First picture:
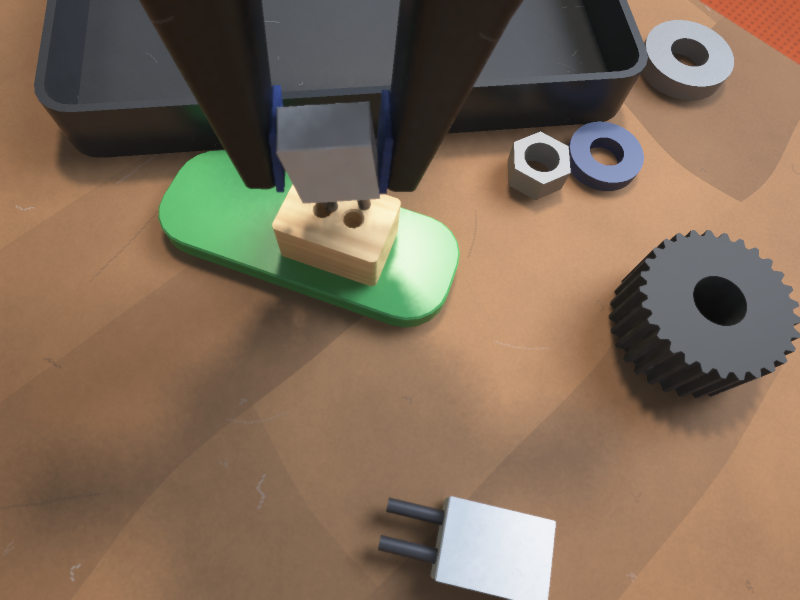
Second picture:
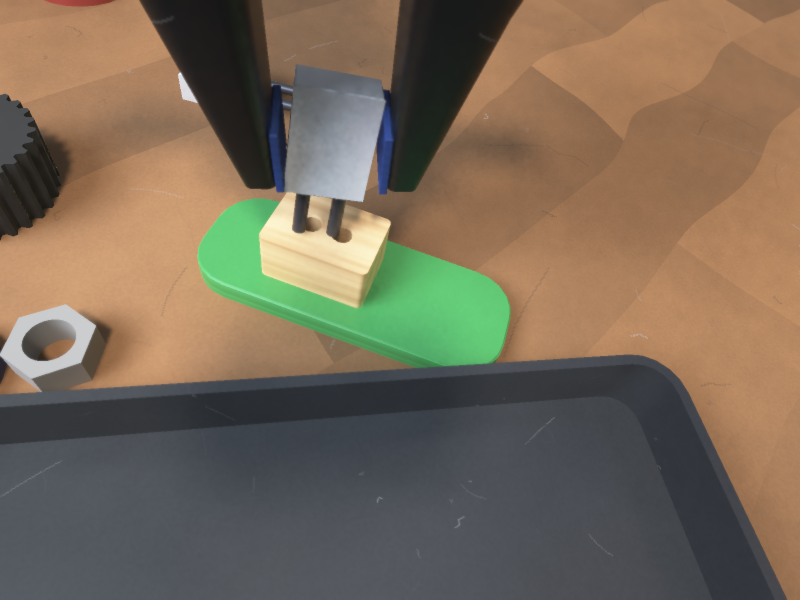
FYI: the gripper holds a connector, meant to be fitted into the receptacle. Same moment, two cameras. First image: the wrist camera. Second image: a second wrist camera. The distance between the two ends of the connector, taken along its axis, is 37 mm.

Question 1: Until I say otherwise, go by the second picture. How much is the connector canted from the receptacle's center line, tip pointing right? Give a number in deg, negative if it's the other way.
-5
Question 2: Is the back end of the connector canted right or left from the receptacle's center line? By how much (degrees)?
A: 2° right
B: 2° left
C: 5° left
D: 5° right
D
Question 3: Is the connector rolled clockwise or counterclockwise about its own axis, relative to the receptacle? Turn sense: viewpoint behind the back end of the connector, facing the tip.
Counterclockwise
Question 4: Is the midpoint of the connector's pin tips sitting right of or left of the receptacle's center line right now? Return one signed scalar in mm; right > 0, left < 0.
-3
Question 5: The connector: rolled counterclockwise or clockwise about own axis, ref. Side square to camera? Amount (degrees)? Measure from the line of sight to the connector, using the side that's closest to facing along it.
6° counterclockwise
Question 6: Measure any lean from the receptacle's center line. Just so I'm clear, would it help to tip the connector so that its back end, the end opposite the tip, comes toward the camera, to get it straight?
Yes
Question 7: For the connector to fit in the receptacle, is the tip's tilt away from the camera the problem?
No
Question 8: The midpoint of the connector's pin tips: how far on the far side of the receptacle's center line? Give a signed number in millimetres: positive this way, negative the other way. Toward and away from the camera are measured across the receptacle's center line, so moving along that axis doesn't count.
-2
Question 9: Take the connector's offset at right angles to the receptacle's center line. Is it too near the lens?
Yes
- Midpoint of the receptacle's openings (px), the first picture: (337, 213)
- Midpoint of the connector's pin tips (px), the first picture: (348, 205)
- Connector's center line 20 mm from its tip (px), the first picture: (336, 168)
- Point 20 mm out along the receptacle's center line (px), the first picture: (332, 163)
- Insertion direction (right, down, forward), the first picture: [-0.05, 0.39, 0.92]
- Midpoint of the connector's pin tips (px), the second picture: (315, 231)
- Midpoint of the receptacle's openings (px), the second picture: (327, 228)
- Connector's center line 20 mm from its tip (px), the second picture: (327, 157)
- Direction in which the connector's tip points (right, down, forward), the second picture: [-0.23, 0.69, 0.68]
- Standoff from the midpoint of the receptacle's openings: 1 mm
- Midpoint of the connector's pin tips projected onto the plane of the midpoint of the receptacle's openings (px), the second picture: (315, 233)
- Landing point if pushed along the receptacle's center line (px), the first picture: (348, 207)
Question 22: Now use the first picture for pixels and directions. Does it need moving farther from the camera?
No.
